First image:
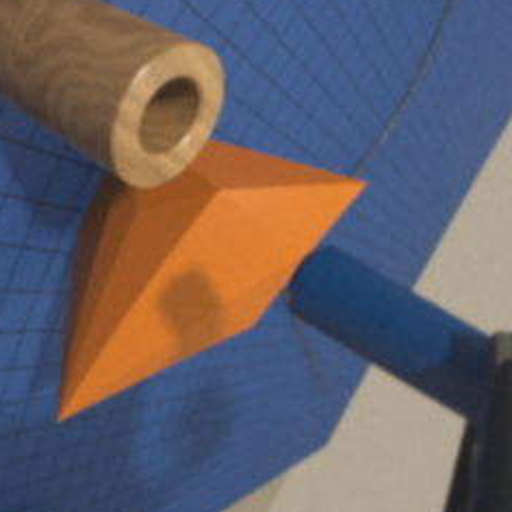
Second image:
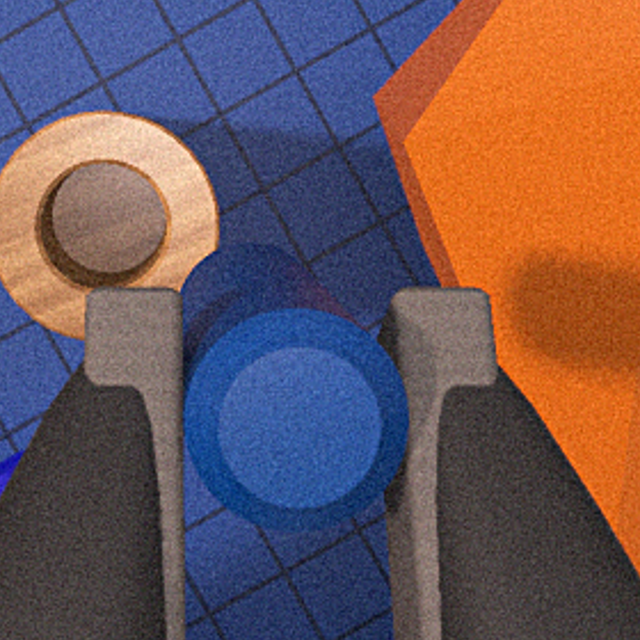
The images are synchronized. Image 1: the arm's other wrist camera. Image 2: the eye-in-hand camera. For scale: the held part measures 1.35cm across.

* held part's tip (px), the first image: (303, 274)
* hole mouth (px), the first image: (172, 117)
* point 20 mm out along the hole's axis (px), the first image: (257, 165)
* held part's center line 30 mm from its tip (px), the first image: (458, 366)
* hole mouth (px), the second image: (103, 227)
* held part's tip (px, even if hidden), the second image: (247, 312)
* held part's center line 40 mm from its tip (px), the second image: (285, 396)
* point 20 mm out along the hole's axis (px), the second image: (95, 242)
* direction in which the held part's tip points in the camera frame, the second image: [0.00, -0.03, 1.00]
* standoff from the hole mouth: 32.1 mm
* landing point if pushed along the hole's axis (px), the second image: (230, 275)
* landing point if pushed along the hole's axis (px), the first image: (169, 191)
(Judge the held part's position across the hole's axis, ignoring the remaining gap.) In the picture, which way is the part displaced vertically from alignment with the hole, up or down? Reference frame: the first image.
Down
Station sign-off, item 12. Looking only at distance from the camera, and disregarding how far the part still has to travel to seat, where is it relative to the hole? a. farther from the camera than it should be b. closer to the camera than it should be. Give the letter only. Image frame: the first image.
a
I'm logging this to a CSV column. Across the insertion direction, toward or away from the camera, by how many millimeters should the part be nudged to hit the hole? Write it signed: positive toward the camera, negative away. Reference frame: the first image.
10.8
